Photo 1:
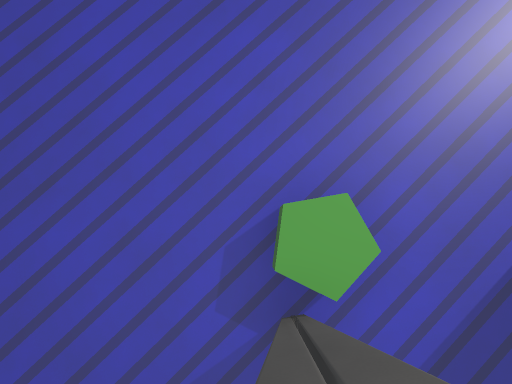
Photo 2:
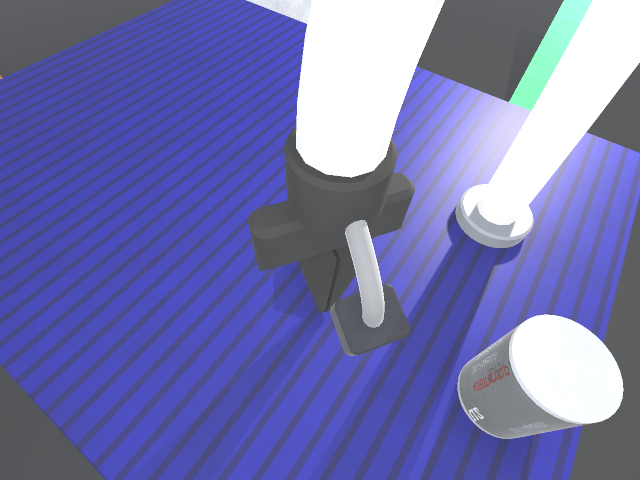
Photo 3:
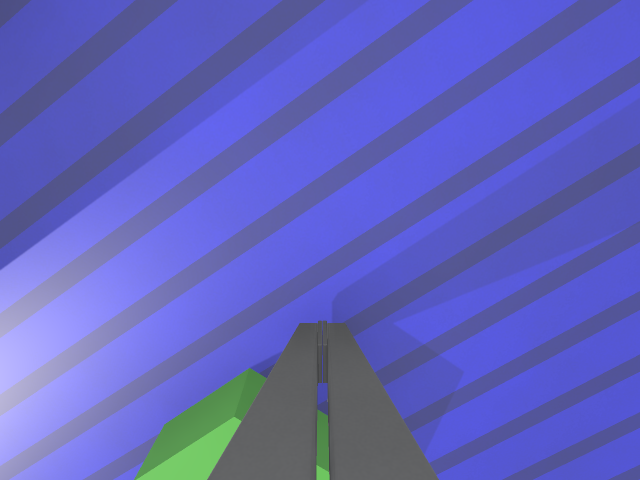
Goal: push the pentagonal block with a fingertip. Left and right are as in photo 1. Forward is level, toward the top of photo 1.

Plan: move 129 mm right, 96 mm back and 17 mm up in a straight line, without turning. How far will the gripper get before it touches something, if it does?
About 127 mm
